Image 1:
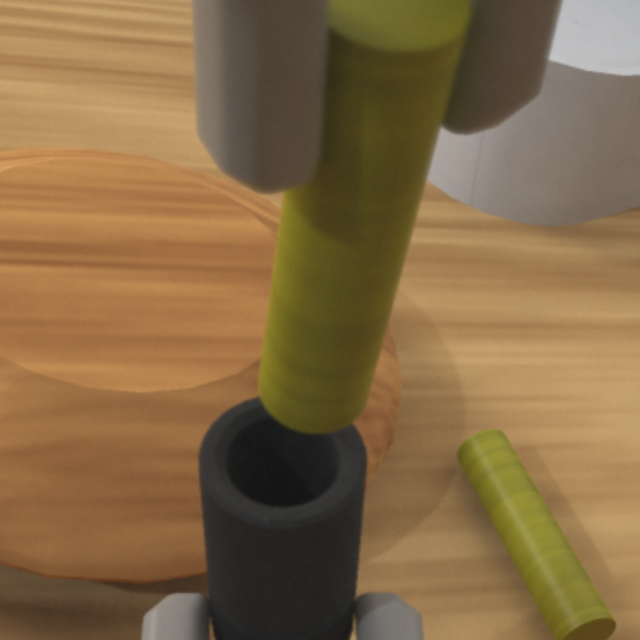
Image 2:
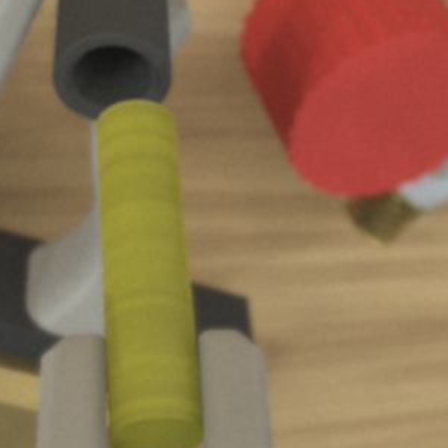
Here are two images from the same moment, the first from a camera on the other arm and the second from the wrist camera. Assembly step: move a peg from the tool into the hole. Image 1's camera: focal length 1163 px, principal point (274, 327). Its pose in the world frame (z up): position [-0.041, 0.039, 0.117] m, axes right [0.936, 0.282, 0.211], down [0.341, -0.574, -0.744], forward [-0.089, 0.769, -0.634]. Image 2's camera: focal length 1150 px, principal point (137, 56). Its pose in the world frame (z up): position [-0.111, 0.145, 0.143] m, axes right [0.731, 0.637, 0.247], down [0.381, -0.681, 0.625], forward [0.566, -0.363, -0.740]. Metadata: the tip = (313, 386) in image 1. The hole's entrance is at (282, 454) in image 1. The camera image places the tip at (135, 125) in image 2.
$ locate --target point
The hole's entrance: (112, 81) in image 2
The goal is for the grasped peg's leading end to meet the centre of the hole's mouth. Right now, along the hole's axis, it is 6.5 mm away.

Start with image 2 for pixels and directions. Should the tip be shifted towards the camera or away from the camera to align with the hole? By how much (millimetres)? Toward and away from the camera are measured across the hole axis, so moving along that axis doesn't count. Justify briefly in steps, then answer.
Image 2: tip at (135, 125), hole at (112, 81)
Image 1: tip at (313, 386), hole at (282, 454)
Let g be the gap along the axis, d the offset away from image 2's camera, and s the offset to the right in image 2
s ≈ 2.3 mm
In image 2 it looks 4.3 mm out along the axis: 0.66 g + 0.75 d - 0.01 s = 4.3
In image 1 it looks 4.7 mm out along the axis: 0.61 g - 0.72 d + 0.32 s = 4.7
Solving: g = 6.5 mm, d = 0.0 mm
Answer: 0.0 mm

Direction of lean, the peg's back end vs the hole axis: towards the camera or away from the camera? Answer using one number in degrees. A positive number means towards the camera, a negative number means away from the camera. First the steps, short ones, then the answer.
If it were straight, the peg would be seen about 44° from end-on
It's seen about 51° from end-on
Its back end leans 51 - 44 = 7° away from the camera, so its tip points towards the camera
Answer: -7

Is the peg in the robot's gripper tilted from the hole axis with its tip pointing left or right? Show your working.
Tip at (135, 125)
30 mm back along its center line: (155, 413)
If it were straight, that would be at (139, 388)
The difference has a component of 16.1 px right
At about 12.51 px/mm, that's 16.1 / 12.51 = 1.3 mm
Its back end leans asin(1.3 / 30) = 2° that way, so its tip points left
Answer: left
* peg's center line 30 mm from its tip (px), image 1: (383, 34)
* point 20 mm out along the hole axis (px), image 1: (283, 249)
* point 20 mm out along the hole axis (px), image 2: (111, 229)
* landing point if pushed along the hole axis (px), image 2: (134, 81)
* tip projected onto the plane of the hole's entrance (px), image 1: (311, 445)
